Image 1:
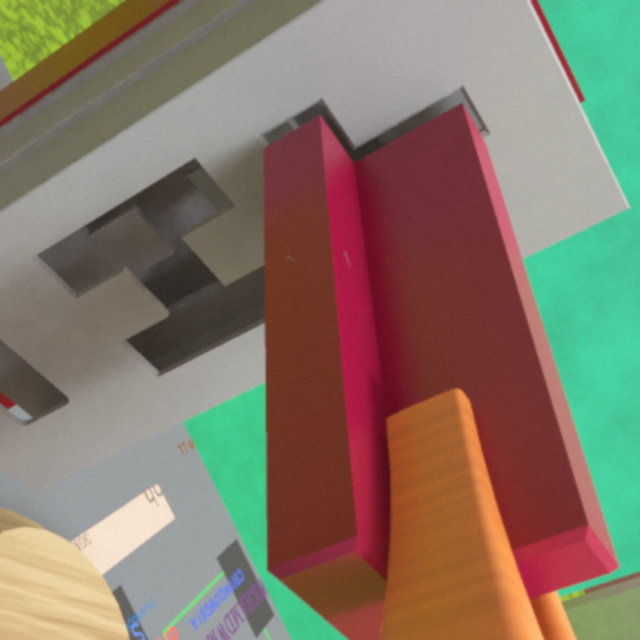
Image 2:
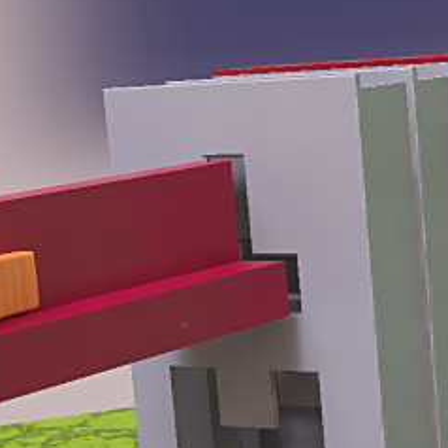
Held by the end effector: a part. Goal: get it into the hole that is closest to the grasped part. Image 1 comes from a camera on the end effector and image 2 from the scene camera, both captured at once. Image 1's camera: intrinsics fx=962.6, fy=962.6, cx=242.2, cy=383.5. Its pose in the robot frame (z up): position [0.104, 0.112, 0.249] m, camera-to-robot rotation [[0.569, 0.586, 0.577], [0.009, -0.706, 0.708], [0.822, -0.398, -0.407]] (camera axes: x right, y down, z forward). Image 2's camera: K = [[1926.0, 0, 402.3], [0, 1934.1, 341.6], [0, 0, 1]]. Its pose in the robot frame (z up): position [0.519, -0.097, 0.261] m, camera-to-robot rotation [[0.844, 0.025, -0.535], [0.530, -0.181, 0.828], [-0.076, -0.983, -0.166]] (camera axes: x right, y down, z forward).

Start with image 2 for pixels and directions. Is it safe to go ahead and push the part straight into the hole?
Yes. It's lined up and straight, so slide it straight in.
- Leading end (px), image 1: (389, 166)
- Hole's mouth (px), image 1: (389, 159)
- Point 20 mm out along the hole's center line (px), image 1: (398, 212)
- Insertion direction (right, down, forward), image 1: [0.01, -0.71, 0.71]
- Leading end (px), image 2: (223, 237)
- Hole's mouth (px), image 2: (230, 235)
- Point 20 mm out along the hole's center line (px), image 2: (181, 246)
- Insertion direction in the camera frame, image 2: [0.53, -0.18, 0.83]
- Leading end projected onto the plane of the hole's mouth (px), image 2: (229, 236)
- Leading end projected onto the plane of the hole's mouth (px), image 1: (388, 159)
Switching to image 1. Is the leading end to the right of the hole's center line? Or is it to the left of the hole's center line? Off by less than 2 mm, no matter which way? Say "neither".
neither
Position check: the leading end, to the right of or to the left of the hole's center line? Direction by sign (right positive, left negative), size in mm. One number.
-0.2
